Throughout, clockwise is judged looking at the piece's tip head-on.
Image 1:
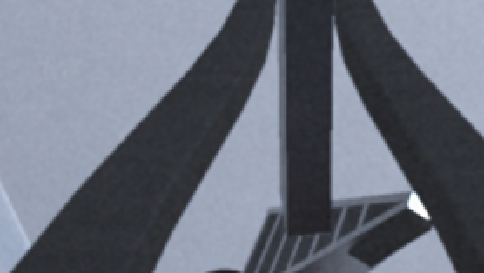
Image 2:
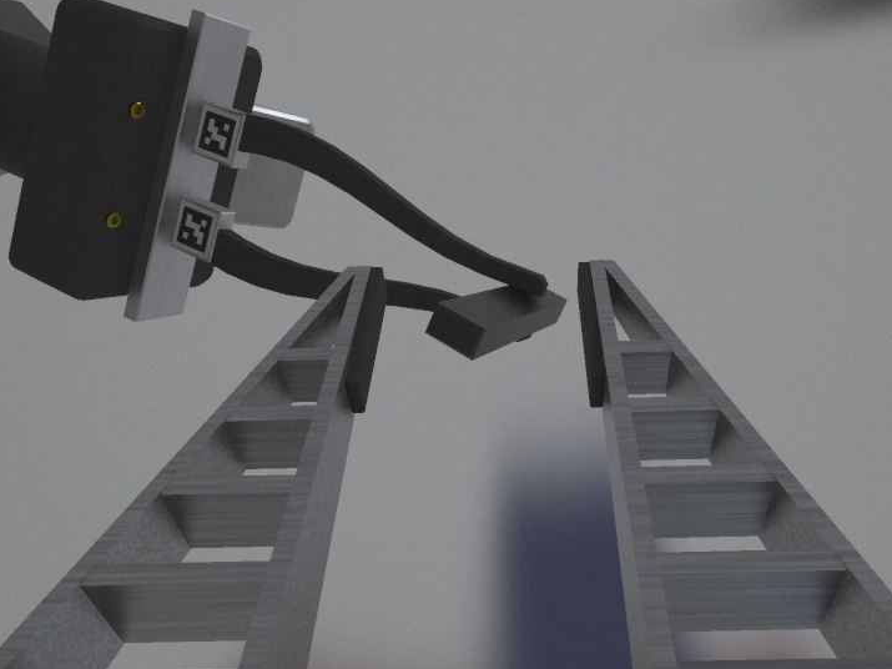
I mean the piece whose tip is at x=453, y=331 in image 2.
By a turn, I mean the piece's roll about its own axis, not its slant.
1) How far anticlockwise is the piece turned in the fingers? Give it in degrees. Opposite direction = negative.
-7
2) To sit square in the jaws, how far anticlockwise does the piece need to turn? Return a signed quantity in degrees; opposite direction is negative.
7
